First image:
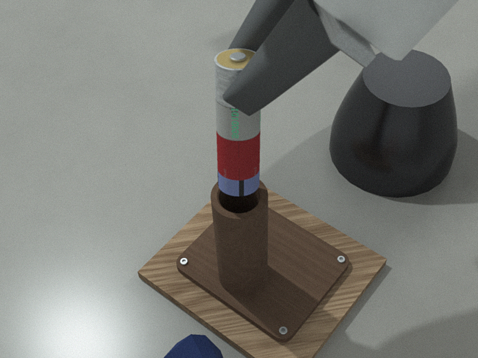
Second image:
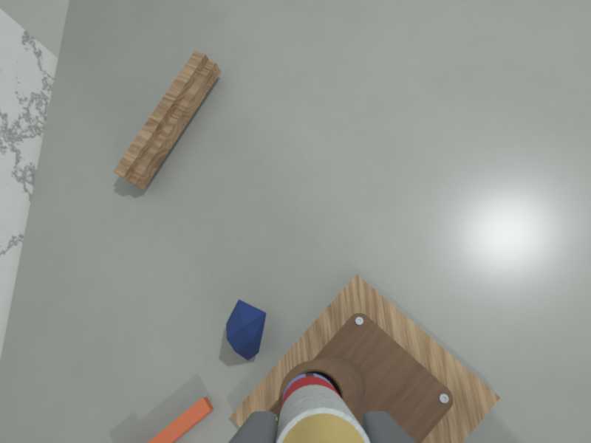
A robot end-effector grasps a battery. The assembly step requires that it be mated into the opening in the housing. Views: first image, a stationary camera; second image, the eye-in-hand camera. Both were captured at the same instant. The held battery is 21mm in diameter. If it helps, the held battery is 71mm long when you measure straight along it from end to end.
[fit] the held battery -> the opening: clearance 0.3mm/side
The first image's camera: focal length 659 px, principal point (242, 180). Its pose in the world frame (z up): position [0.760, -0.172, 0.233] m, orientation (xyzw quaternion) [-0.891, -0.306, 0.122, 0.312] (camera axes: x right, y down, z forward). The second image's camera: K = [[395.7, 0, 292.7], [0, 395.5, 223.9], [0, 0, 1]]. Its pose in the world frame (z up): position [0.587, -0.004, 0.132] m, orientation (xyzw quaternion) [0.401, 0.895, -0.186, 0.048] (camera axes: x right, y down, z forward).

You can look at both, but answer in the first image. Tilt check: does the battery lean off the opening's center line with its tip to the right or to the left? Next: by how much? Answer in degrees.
Left, 2°

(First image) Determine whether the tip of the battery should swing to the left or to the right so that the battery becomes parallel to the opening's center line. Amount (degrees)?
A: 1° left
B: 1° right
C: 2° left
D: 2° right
D

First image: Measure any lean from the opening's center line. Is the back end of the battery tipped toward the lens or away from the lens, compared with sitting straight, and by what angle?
Away from the lens, 14°

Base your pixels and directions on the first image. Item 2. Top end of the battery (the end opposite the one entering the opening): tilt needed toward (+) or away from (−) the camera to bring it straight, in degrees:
14°
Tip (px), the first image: (238, 184)
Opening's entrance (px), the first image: (239, 195)
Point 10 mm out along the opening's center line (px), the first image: (238, 183)
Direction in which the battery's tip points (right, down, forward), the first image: [0.00, 0.80, 0.60]
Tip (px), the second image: (310, 402)
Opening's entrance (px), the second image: (314, 399)
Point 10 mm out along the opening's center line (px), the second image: (309, 403)
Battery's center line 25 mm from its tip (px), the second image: (313, 416)
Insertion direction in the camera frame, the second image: [0.24, 0.29, 0.93]
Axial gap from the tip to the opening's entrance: 10 mm
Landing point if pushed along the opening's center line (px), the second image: (314, 399)
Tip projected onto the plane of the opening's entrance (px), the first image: (239, 195)
